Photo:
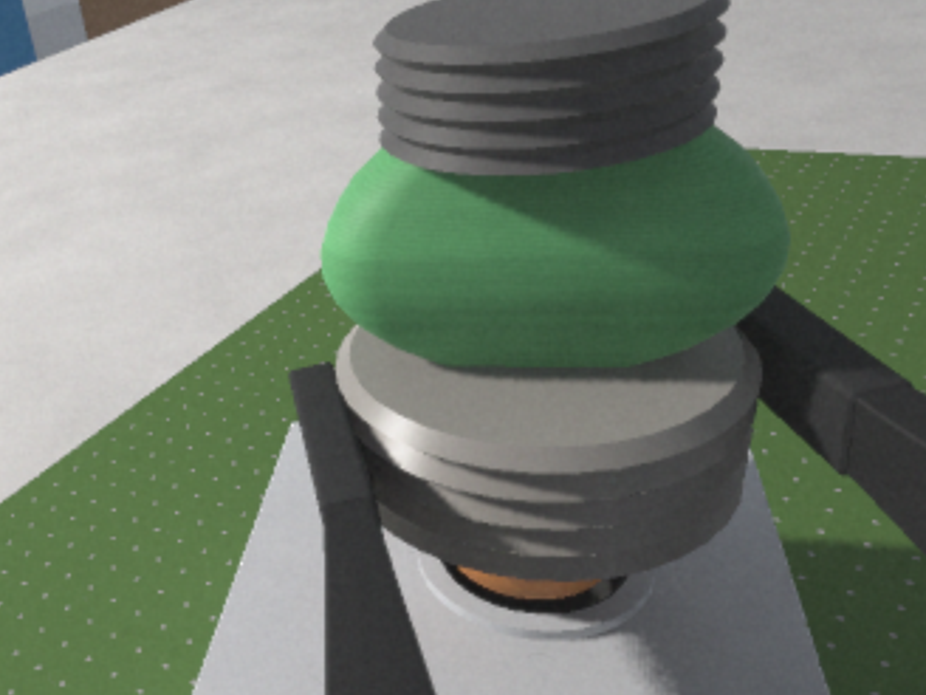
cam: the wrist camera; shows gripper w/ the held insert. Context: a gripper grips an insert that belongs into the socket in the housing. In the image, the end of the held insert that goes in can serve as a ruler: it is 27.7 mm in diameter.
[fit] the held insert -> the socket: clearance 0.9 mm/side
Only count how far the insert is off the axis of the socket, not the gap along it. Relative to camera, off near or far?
Near
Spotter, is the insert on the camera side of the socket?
Yes
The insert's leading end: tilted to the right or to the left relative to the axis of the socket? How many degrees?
0°
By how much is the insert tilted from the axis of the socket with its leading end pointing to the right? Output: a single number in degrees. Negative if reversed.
0
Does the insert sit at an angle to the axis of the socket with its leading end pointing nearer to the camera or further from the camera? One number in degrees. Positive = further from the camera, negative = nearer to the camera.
0
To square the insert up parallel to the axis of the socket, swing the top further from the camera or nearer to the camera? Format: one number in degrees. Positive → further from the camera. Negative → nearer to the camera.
0
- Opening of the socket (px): [531, 547]
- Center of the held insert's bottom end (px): [527, 542]
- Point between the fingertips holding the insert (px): [513, 352]
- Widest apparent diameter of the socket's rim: 182 px
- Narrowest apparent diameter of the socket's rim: 113 px
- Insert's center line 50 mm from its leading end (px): [534, 275]
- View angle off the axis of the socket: 48°
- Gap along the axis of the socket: 4.6 mm
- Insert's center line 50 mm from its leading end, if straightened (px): [532, 275]
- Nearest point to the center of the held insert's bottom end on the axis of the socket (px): [531, 527]
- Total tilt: 0°
